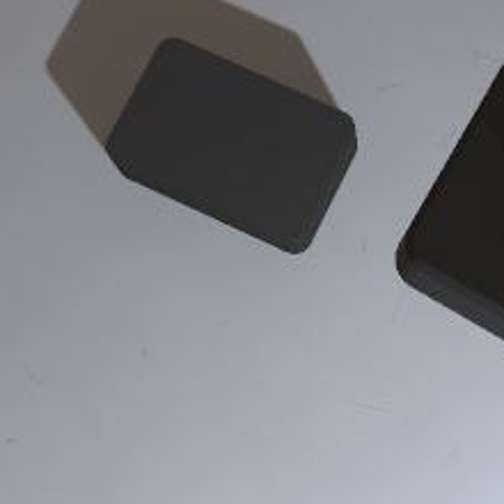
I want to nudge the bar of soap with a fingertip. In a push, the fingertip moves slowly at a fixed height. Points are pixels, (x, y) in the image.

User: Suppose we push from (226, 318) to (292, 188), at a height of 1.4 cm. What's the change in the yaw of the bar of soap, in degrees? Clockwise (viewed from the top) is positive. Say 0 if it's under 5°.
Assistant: -26
